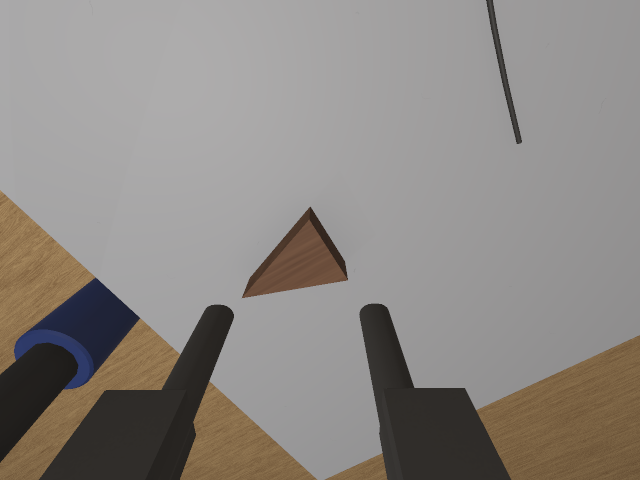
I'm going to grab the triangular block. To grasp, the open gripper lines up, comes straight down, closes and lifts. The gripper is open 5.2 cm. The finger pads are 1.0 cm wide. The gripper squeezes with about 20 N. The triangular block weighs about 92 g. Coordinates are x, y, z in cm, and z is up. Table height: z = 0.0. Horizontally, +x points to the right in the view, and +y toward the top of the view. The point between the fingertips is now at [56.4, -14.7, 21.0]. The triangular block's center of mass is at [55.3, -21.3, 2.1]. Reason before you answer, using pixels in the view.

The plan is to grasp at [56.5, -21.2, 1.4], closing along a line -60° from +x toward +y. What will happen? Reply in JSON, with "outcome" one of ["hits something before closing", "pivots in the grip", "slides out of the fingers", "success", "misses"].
Open fingertips: [298, 234] and [324, 273]
Their height above the table: 1.4 cm
Way in: a finger hits the triangular block at [298, 240].
Answer: {"outcome": "hits something before closing"}
